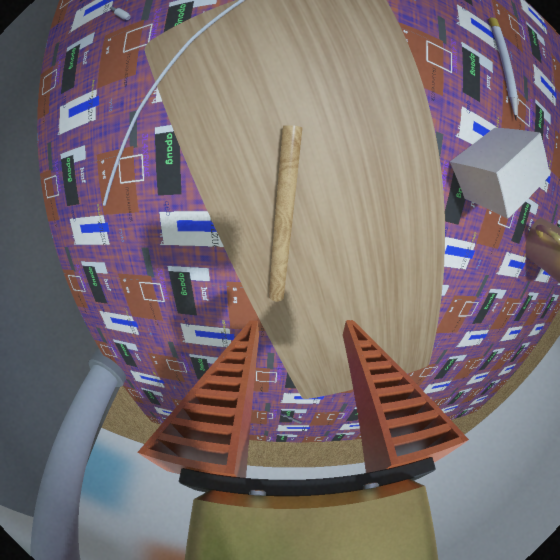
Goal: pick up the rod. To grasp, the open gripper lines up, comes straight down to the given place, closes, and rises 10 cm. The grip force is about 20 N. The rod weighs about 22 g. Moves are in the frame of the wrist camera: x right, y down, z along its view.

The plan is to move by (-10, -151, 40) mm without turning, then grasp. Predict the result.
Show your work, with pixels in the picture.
Open fingertips: (253, 131) and (310, 131)
Their height above the table: 9 mm
Way in: clear.
The fingers overlap it by 8 mm from their tips.
Width at the pads: 16 mm
Once gripped, the pads press on it about 5° from head-on.
Weight: about 22 g
Center of mass: (283, 220), 83 mm horizontally from the middle of where it's gripped
The pads can hold that.
Answer: It's held firmly, and lifts cleanly.
